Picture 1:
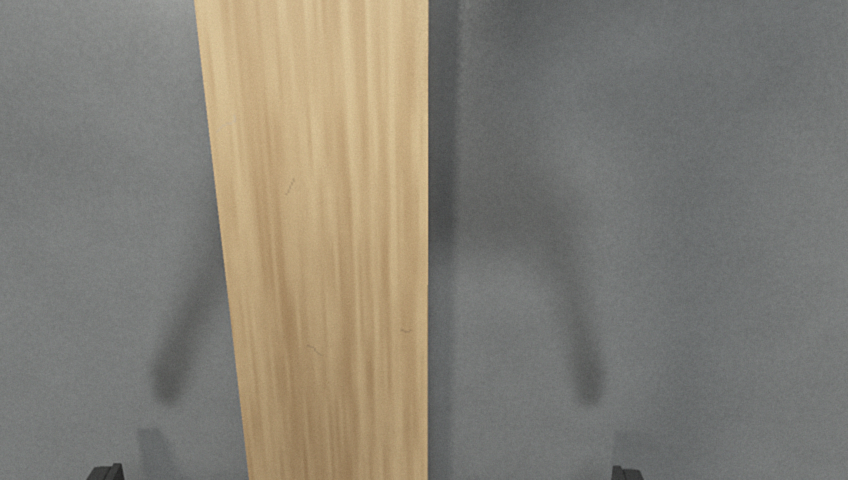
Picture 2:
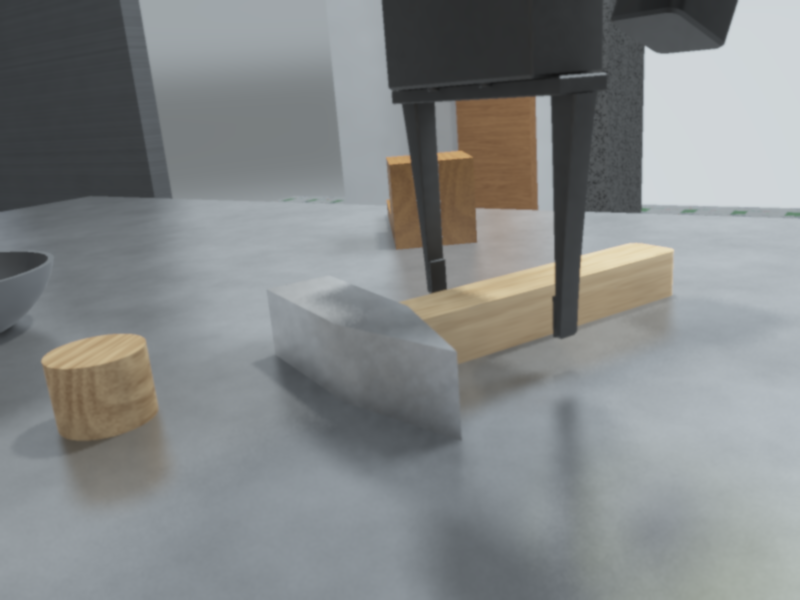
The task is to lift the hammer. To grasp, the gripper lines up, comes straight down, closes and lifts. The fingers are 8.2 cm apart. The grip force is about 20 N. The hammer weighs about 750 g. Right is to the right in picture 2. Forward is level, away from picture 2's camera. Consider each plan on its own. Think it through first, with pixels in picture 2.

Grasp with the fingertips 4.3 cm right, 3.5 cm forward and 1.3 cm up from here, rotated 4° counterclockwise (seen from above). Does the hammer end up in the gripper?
Open fingertips: (513, 246) and (648, 270)
Their height above the table: 2.7 cm
Way in: clear.
Between the pads: nothing. They close 0.4 cm short of it.
Answer: No

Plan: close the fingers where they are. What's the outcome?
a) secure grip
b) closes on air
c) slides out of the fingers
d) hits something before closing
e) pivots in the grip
Open fingertips: (440, 293) and (561, 334)
Their height above the table: 1.4 cm
Way in: clear.
The fingers overlap it by 0.9 cm from their tips.
Width at the pads: 2.7 cm
Once gripped, the pads press on it head-on.
Weight: about 750 g
Center of mass: (369, 337), 5.8 cm horizontally from the middle of where it's gripped
That's more twist than the pads can resist.
Answer: e
